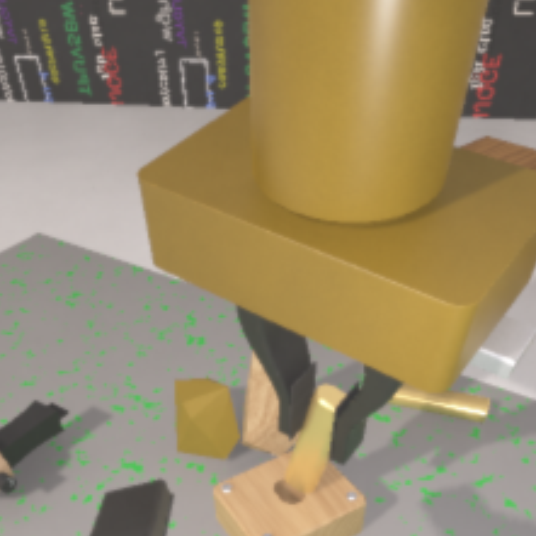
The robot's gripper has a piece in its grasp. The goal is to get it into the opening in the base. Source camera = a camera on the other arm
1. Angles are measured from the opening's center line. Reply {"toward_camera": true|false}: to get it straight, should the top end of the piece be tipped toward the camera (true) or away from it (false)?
{"toward_camera": false}
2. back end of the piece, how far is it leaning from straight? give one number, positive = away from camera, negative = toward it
-9°
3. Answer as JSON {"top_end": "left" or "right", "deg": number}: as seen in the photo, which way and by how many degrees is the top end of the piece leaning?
{"top_end": "right", "deg": 12}
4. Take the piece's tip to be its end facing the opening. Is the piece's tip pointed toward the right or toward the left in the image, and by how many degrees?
Toward the left, 12°
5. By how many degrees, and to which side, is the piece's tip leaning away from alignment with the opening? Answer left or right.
12 degrees, left
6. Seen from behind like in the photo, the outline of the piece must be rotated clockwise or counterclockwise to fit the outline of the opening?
clockwise
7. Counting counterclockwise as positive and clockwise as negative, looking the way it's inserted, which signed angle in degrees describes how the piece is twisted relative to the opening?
23°
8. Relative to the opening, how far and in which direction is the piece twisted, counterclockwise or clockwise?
It's twisted 23° counterclockwise.
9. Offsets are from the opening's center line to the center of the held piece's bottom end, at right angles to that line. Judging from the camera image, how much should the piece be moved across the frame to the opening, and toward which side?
4.5 mm toward the left
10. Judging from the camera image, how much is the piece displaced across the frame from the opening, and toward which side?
4.5 mm toward the right
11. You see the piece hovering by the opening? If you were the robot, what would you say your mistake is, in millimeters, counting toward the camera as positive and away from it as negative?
-3.4 mm
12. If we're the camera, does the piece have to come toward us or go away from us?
toward us
